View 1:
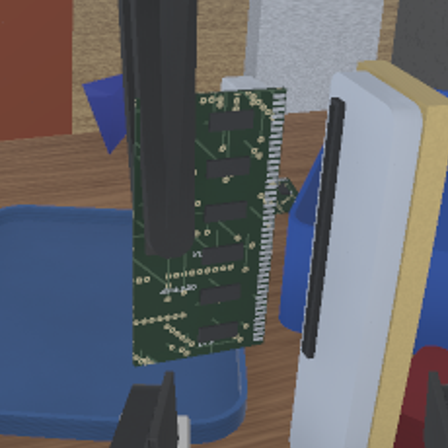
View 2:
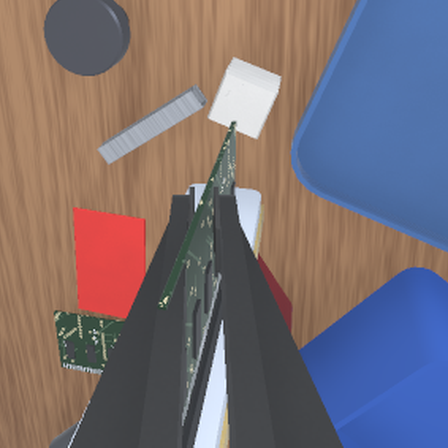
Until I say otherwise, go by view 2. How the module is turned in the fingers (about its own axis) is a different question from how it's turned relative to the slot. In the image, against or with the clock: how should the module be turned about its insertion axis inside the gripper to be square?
against the clock
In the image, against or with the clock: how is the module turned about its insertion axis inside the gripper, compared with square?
with the clock
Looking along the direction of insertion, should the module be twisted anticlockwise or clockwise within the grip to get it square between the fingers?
anticlockwise
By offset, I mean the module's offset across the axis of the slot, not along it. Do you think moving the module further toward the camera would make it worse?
Yes
